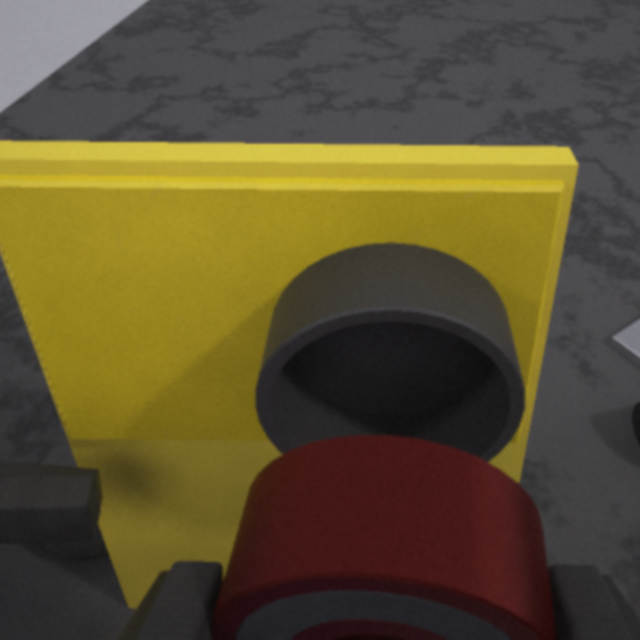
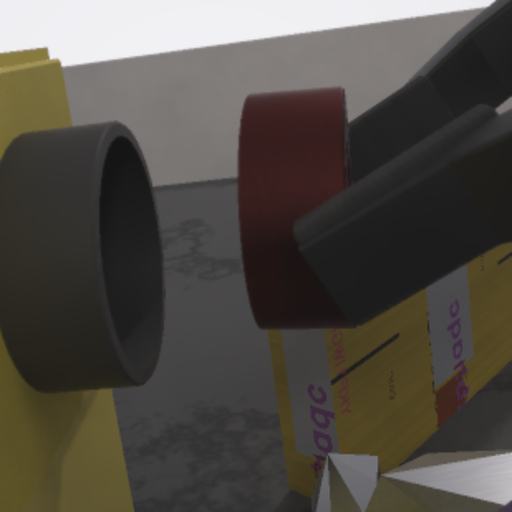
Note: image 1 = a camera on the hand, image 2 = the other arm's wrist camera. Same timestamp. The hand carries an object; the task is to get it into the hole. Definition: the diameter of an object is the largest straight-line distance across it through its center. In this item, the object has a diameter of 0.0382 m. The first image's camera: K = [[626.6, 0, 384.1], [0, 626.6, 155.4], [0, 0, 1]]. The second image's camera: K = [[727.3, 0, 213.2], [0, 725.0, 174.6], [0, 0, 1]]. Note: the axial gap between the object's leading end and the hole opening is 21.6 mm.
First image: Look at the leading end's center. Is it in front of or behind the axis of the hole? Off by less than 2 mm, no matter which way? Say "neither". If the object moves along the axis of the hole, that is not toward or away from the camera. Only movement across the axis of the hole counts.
In front
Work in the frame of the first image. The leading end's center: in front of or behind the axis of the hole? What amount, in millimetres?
4.5 mm in front
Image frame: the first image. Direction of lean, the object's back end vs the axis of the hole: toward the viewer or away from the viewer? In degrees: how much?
2° away
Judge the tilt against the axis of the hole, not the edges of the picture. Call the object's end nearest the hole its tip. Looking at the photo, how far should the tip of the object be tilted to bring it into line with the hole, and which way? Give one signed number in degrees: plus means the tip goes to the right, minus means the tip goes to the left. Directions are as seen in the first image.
-5°
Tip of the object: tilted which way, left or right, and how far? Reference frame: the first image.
5° to the right
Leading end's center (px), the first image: (391, 527)
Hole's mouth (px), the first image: (390, 410)
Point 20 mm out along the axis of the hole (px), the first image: (390, 535)
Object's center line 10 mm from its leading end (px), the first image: (384, 615)
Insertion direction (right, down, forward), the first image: [0.00, -0.49, 0.87]
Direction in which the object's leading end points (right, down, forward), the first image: [0.09, -0.52, 0.85]
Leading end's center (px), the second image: (259, 210)
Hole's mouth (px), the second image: (135, 250)
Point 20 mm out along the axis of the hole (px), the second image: (253, 238)
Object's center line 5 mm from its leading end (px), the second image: (289, 209)
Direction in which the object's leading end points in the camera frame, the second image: [-0.98, 0.06, 0.21]
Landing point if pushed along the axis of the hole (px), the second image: (131, 224)
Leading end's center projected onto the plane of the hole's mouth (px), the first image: (390, 391)
